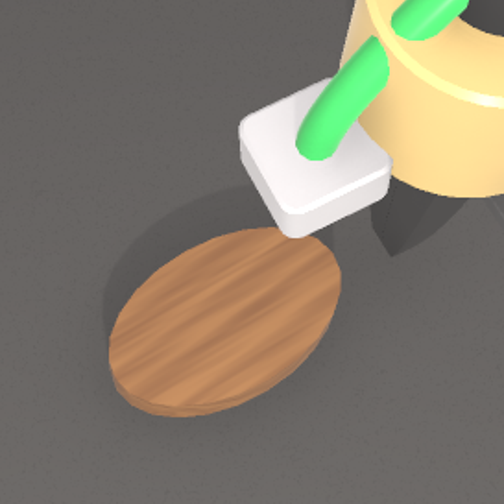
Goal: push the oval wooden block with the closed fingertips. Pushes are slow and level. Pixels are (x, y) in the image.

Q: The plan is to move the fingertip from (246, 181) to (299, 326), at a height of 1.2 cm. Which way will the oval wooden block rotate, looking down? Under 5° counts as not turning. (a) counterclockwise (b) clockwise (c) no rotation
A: b
